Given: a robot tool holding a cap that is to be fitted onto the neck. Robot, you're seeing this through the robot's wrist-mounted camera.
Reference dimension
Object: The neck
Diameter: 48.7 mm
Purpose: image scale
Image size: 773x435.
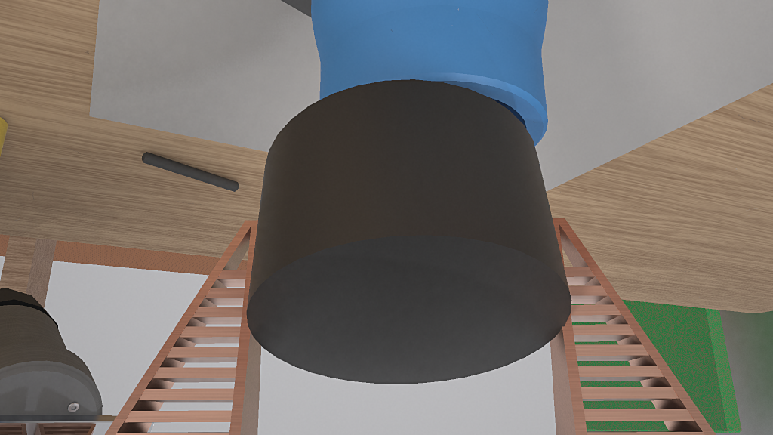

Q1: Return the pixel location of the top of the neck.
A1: (431, 139)
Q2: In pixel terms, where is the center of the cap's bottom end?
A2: (401, 183)
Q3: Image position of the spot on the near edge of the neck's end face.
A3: (433, 80)
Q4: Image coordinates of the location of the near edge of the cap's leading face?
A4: (393, 78)
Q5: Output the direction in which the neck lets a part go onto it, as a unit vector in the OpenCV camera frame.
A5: [0.00, -0.95, 0.33]
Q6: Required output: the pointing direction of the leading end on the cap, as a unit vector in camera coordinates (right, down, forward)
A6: [-0.02, -0.81, 0.59]
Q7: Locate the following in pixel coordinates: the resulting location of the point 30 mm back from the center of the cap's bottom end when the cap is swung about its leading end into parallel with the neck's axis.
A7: (403, 339)
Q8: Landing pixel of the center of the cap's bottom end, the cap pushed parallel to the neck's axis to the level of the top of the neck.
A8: (400, 119)
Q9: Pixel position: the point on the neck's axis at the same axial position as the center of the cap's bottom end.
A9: (433, 199)
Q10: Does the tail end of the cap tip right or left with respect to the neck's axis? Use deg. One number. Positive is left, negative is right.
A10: -2
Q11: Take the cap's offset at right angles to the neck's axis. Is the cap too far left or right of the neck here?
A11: left
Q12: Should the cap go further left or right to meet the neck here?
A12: right
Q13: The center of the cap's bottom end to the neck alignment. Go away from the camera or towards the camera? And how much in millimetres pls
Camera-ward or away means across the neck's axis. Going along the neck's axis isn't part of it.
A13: away, 9 mm
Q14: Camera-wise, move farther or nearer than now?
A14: Farther
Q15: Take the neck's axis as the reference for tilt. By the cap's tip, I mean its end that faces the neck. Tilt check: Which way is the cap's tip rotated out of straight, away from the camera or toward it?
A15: The tip is rotated 17° away from the camera.
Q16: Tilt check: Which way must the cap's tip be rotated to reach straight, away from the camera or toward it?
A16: The tip must be rotated 17° toward the camera.
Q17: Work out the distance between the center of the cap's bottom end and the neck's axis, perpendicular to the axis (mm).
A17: 11 mm
